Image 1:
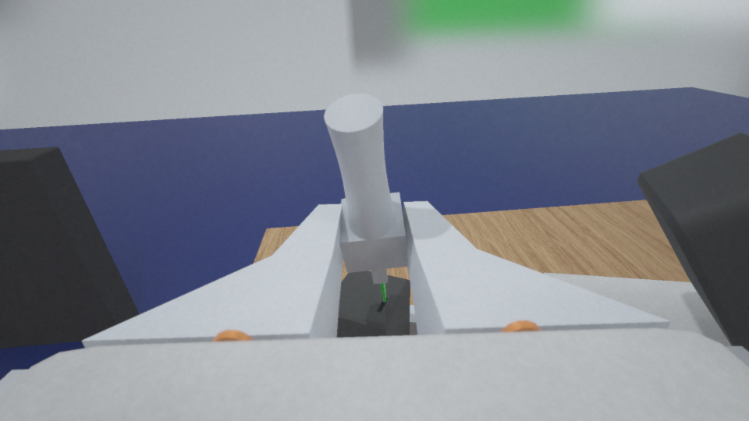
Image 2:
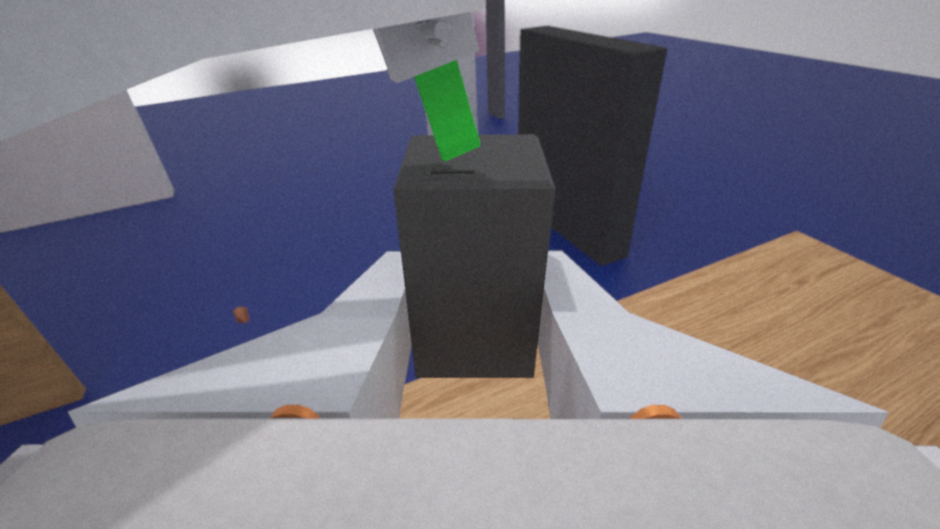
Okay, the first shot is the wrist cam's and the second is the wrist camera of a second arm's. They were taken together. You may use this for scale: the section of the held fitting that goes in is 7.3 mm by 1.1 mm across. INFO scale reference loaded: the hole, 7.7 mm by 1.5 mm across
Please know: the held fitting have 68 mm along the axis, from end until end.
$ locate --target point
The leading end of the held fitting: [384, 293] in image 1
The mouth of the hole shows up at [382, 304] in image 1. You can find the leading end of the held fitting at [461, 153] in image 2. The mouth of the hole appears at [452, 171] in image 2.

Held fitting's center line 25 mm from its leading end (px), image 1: [376, 244]
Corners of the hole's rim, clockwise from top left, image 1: [384, 296], [388, 297], [380, 312], [376, 310]
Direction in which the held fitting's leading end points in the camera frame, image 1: [0.12, 0.75, 0.65]
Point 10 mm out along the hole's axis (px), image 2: [450, 114]
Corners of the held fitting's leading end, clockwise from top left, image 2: [441, 160], [479, 144], [481, 145], [444, 162]
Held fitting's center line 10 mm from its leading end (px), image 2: [443, 95]
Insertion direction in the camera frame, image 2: [0.01, 0.82, 0.58]
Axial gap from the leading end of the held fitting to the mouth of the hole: 3.4 mm
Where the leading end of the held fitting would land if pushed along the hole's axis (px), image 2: [462, 171]
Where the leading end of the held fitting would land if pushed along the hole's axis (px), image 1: [384, 301]

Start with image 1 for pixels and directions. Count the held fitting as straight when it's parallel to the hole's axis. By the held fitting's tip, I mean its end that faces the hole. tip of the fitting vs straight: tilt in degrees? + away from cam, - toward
+14.6°

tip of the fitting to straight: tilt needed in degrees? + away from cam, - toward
-14.6°

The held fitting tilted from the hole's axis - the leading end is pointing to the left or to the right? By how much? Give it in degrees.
5.1 degrees right

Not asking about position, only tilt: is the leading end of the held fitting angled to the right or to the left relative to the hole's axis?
Right

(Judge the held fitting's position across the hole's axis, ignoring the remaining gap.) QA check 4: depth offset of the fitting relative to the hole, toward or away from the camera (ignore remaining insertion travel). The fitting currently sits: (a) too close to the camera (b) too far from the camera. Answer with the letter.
b

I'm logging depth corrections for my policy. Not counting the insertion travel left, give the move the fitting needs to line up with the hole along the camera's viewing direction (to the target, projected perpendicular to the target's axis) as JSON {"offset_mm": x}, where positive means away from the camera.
{"offset_mm": -1.5}

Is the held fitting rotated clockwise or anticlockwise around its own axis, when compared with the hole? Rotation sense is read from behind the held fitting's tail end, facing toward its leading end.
Anticlockwise

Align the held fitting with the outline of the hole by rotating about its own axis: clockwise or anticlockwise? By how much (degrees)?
22.8 degrees clockwise

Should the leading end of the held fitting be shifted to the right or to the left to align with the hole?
Left

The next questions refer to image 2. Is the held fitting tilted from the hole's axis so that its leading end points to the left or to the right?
Right
